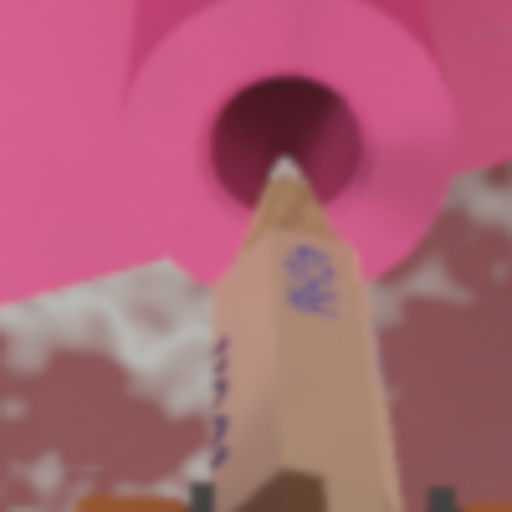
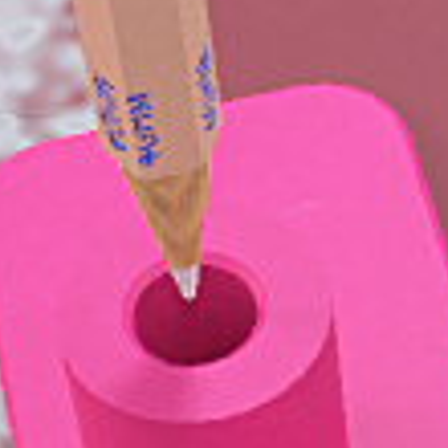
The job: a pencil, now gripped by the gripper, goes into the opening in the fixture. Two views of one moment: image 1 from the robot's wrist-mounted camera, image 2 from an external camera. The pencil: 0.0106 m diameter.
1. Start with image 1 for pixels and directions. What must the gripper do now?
It's lined up and straight, so push it straight in.
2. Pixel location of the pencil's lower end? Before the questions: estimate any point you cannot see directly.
[285, 165]
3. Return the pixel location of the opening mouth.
[286, 151]
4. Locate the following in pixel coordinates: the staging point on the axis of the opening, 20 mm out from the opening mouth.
[293, 266]
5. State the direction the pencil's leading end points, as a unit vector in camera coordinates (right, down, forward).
[0.06, -0.50, 0.87]
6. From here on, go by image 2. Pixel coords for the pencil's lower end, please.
[189, 294]
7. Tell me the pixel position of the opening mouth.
[194, 308]
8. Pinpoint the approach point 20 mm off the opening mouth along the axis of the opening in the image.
[170, 168]
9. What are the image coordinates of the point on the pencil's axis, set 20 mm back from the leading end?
[165, 152]
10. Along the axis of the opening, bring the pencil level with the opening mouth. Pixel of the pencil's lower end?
[191, 307]
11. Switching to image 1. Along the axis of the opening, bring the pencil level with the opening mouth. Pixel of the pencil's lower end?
[284, 154]
